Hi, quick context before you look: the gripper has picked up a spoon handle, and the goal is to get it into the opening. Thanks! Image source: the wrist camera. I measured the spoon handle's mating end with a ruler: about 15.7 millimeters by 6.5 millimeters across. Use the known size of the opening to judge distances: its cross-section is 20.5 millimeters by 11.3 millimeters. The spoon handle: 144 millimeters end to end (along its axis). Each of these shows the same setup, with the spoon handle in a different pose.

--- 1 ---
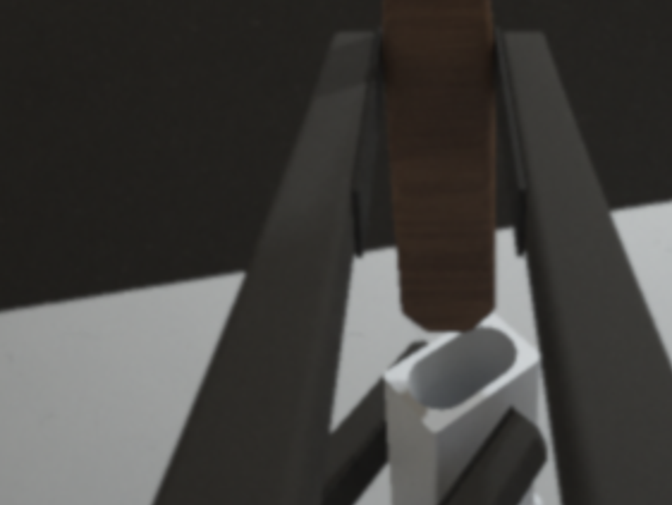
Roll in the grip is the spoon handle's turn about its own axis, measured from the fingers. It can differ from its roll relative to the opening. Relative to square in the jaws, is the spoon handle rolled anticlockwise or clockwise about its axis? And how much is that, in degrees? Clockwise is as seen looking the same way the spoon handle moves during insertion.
0 degrees

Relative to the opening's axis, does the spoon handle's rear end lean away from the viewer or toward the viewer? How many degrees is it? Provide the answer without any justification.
toward, 1 degree

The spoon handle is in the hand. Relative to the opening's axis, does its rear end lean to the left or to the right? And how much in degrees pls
left, 1 degree
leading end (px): (448, 323)
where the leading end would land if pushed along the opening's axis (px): (449, 361)

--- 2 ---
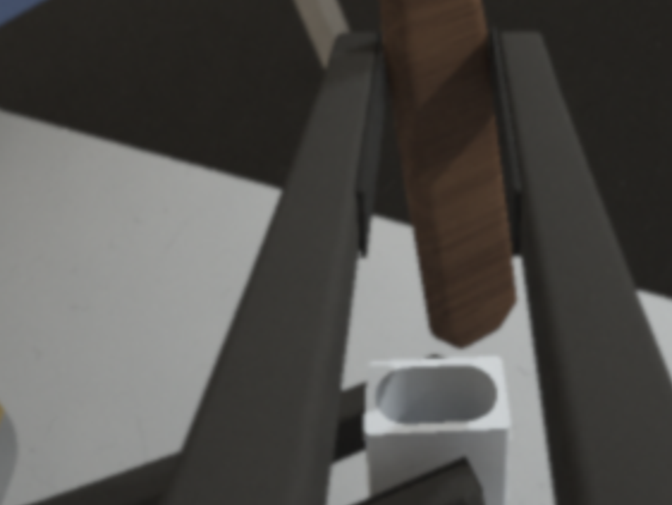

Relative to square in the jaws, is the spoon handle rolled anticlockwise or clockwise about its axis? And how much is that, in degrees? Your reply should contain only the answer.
anticlockwise, 30 degrees

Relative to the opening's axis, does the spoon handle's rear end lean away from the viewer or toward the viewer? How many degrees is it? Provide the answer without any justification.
away, 1 degree

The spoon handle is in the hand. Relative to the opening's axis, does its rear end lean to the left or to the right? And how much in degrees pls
left, 7 degrees
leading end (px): (476, 331)
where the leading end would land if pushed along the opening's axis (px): (475, 388)

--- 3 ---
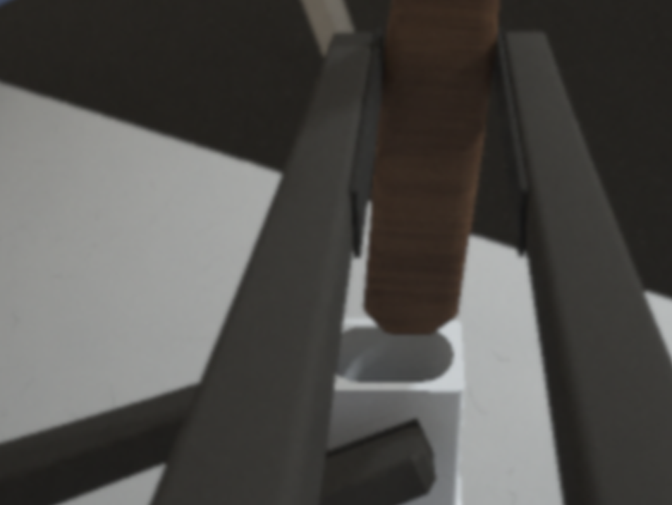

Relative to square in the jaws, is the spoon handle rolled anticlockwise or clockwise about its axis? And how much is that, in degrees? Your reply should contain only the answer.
anticlockwise, 4 degrees

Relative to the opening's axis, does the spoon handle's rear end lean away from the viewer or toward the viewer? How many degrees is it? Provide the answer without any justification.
0 degrees

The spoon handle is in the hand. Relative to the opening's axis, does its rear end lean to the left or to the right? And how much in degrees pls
right, 4 degrees
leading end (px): (408, 325)
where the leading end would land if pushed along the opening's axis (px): (408, 340)

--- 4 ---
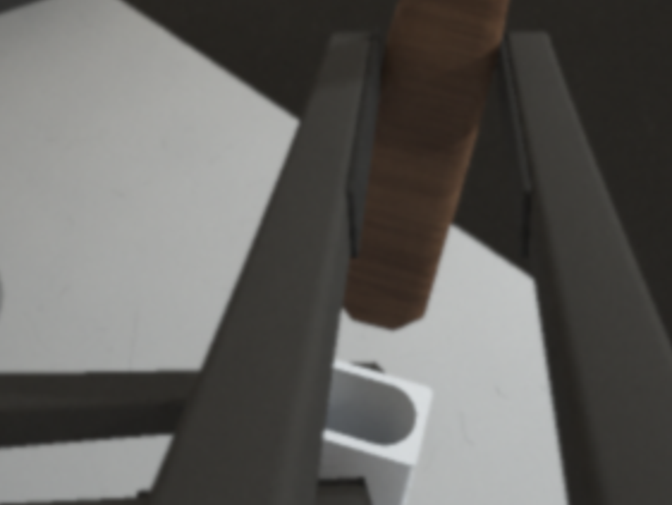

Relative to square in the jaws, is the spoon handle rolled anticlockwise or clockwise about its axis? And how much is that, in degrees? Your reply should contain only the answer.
clockwise, 7 degrees

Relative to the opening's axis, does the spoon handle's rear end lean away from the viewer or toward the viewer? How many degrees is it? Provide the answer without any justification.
away, 1 degree

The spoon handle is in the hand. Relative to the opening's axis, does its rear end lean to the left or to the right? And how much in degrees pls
right, 2 degrees
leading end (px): (375, 317)
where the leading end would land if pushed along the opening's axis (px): (364, 368)

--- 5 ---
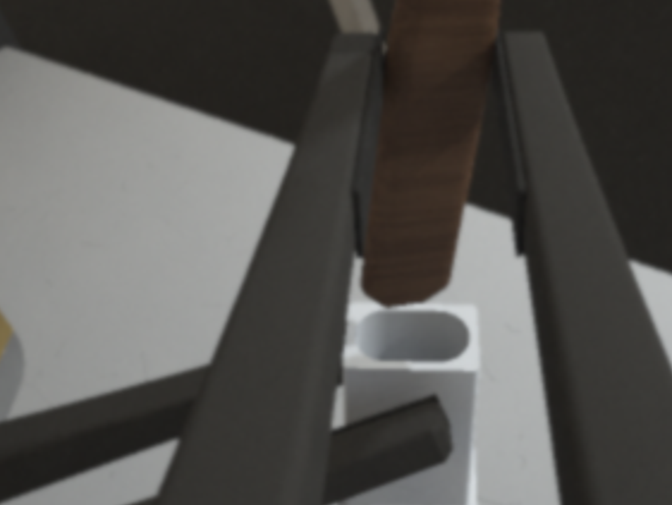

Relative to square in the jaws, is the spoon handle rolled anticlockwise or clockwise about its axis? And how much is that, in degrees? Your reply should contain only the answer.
anticlockwise, 16 degrees

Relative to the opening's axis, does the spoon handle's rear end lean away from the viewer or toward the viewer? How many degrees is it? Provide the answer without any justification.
toward, 5 degrees

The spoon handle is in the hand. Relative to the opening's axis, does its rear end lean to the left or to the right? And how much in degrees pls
right, 5 degrees
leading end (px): (403, 296)
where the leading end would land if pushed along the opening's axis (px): (402, 338)

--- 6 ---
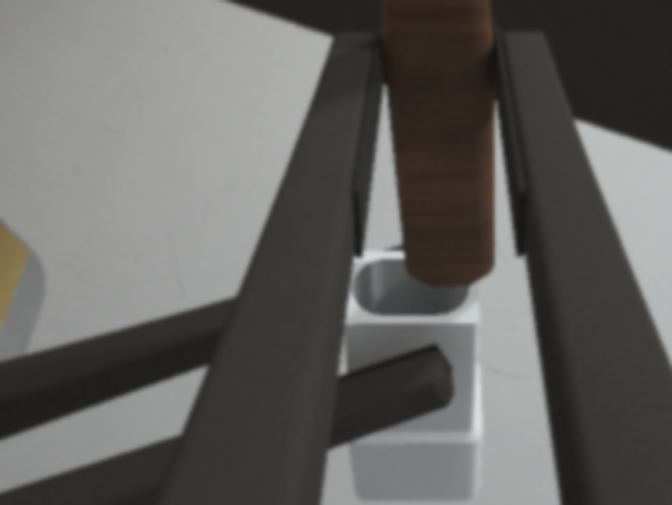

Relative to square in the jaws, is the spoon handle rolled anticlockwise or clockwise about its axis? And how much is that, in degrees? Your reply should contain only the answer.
0 degrees

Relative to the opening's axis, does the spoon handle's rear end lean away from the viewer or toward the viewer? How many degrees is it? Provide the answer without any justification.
0 degrees

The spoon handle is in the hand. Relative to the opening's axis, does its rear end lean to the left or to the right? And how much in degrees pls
left, 2 degrees
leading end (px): (450, 276)
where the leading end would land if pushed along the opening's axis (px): (450, 278)

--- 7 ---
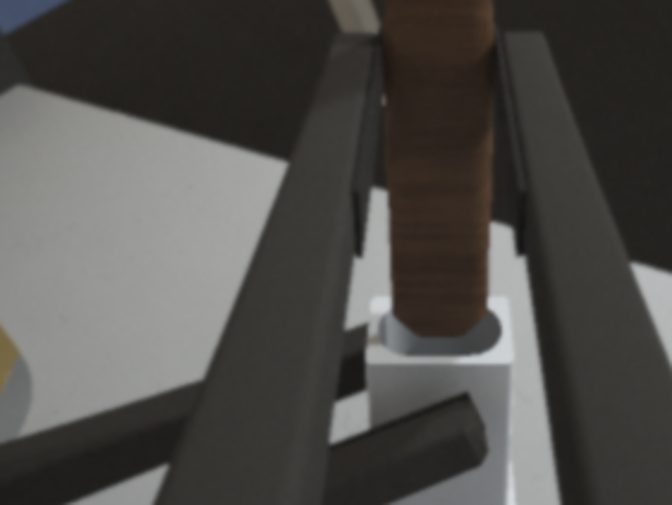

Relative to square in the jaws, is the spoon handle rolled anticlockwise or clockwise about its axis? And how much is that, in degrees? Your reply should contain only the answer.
0 degrees

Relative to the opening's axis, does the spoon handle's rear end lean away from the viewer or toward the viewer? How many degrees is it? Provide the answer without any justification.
0 degrees

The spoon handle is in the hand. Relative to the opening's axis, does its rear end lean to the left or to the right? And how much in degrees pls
0 degrees
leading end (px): (439, 327)
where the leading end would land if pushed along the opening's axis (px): (439, 328)

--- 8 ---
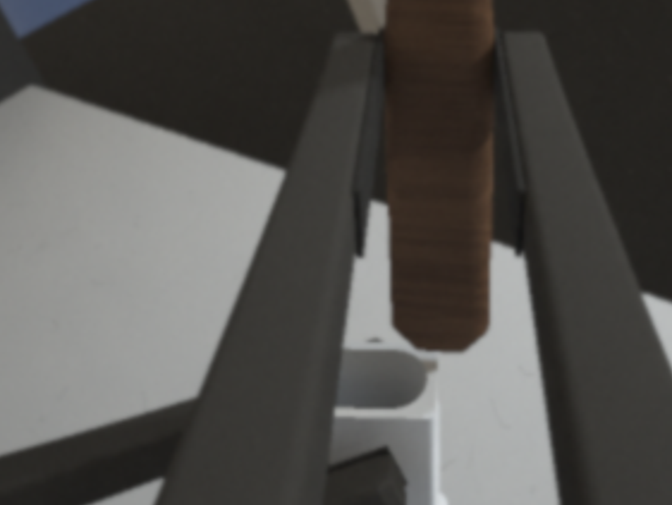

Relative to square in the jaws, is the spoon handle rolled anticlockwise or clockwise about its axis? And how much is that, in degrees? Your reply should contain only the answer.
clockwise, 6 degrees

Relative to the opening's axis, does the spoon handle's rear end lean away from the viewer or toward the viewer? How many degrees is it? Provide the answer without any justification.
away, 4 degrees

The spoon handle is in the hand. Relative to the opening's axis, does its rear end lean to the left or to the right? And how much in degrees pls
0 degrees
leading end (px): (440, 343)
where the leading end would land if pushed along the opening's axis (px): (440, 361)
